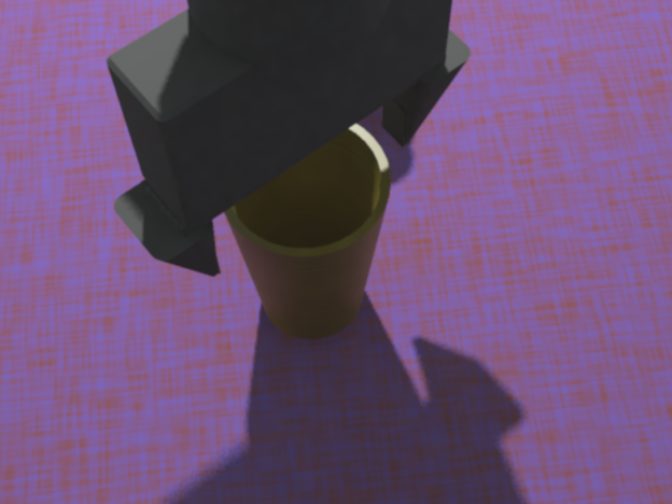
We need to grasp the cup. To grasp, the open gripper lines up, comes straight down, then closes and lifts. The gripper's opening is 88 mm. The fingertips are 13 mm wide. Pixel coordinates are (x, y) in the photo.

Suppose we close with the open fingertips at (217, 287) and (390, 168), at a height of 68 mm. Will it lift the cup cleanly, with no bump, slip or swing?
Yes
